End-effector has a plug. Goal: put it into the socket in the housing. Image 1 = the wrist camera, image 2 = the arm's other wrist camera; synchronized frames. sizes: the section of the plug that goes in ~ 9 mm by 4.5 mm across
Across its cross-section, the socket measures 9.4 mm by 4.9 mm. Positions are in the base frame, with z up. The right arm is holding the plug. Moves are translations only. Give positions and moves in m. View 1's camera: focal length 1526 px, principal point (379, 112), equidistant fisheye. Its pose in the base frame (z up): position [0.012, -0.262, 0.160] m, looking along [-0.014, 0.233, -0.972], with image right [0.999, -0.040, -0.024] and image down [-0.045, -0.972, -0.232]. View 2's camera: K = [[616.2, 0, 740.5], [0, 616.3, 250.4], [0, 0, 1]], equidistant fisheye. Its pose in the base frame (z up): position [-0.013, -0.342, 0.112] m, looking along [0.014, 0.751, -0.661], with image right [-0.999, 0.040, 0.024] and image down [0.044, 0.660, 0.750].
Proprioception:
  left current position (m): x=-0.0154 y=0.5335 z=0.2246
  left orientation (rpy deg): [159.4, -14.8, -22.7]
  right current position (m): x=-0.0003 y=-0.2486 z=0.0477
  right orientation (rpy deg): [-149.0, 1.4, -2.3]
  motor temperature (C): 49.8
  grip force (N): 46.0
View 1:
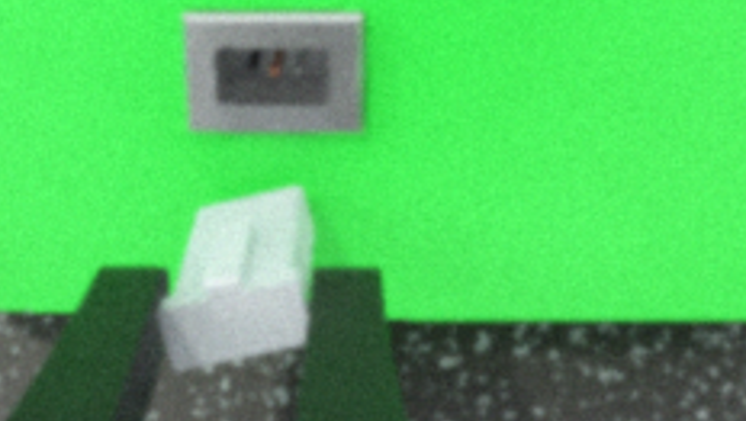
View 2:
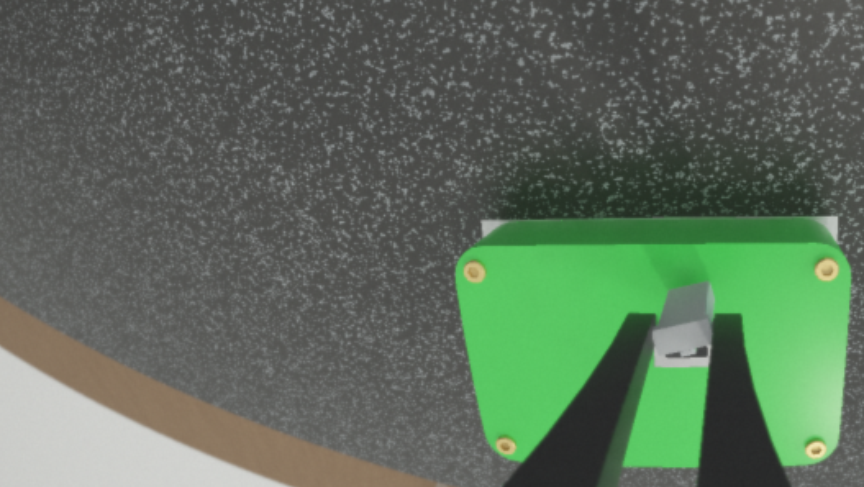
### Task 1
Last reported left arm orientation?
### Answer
[159.4, -14.8, -22.7]

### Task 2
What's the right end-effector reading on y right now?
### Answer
-0.2486

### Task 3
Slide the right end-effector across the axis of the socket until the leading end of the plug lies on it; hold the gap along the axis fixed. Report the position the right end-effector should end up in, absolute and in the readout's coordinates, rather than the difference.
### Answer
x=0.0018 y=-0.2381 z=0.0541

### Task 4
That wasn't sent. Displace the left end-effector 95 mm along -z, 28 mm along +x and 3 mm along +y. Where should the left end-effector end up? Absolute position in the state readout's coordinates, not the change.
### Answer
x=0.0126 y=0.5365 z=0.1296
